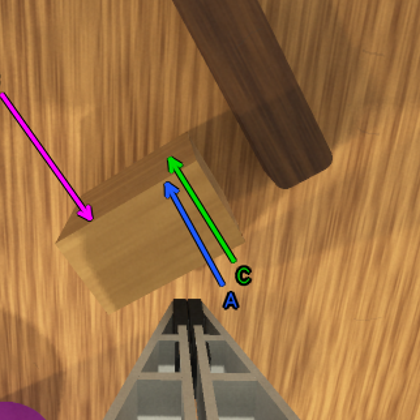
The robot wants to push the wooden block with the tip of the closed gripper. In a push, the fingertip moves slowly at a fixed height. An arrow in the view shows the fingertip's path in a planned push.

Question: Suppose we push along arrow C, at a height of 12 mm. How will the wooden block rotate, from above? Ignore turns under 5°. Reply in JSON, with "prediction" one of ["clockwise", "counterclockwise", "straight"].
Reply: {"prediction": "counterclockwise"}
